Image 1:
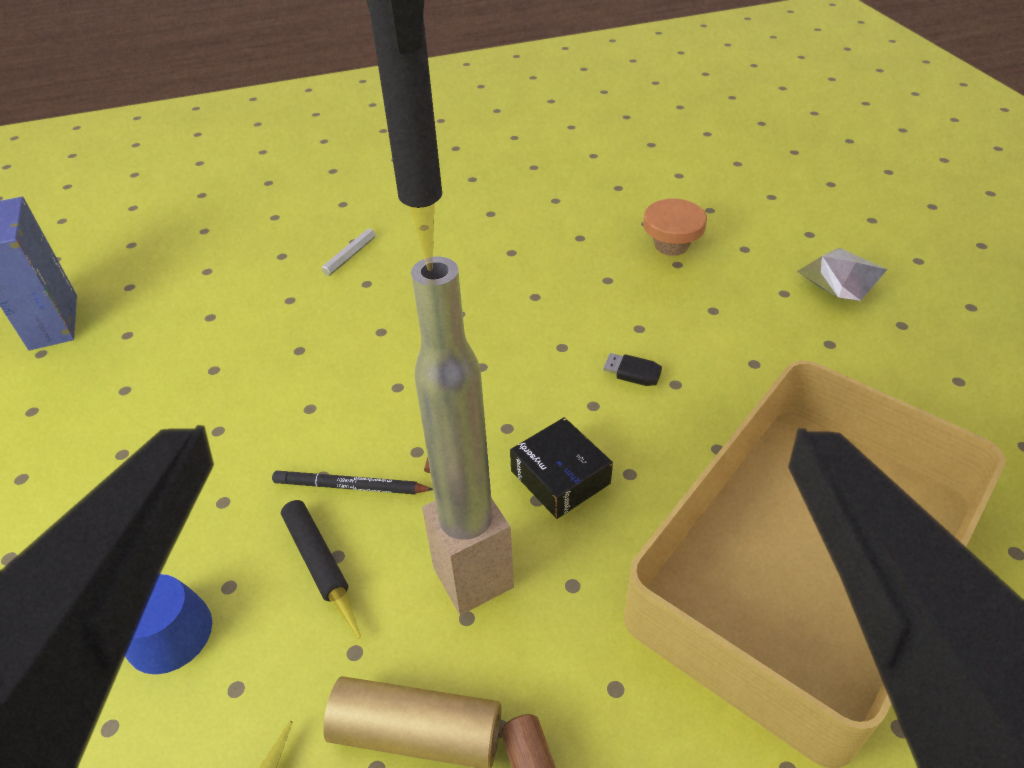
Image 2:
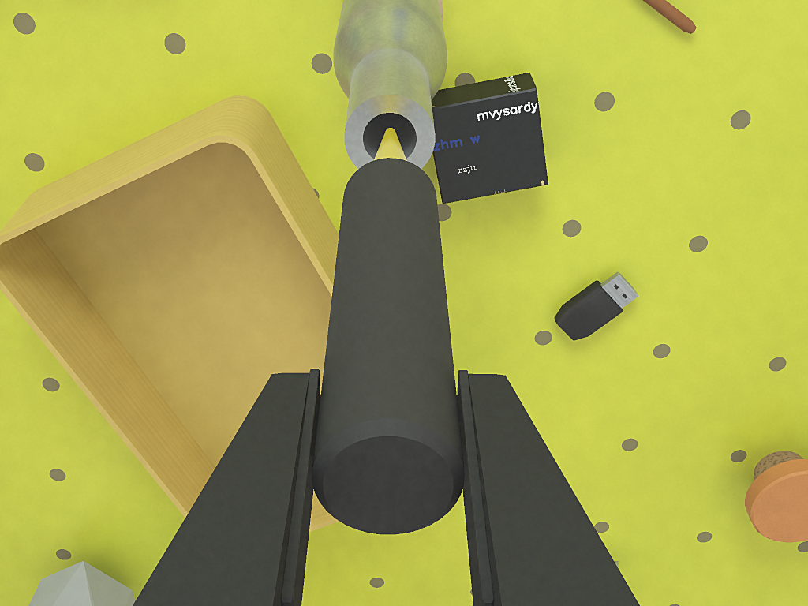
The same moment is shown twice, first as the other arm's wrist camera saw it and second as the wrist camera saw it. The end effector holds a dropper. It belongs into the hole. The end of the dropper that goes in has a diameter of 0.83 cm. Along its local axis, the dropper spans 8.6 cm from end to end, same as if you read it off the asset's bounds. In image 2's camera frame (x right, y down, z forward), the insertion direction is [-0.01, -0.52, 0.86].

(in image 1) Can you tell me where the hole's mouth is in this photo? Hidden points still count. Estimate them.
(434,270)
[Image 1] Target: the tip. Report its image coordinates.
(430,269)
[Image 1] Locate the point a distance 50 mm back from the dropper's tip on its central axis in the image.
(411,123)
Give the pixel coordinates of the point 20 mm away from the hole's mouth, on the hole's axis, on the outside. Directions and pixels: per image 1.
(428,218)
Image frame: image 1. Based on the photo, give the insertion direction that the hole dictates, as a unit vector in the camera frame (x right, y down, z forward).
[0.03, 0.70, 0.71]
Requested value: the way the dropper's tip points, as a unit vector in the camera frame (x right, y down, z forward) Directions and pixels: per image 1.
[0.03, 0.70, 0.71]
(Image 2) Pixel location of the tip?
(390,132)
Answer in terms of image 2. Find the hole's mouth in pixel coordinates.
(389,138)
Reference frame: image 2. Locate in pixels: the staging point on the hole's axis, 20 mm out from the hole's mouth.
(389,186)
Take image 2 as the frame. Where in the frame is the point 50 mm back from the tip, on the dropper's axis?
(389,281)
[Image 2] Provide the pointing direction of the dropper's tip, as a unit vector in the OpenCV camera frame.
[-0.01, -0.52, 0.86]
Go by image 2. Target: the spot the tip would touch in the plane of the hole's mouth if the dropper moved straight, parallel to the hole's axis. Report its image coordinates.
(390,130)
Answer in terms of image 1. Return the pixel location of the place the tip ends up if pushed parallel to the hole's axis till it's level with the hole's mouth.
(430,271)
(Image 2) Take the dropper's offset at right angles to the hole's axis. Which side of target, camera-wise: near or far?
Near.
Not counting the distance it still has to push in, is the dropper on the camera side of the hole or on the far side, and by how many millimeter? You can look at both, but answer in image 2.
On the camera side, 1 mm.
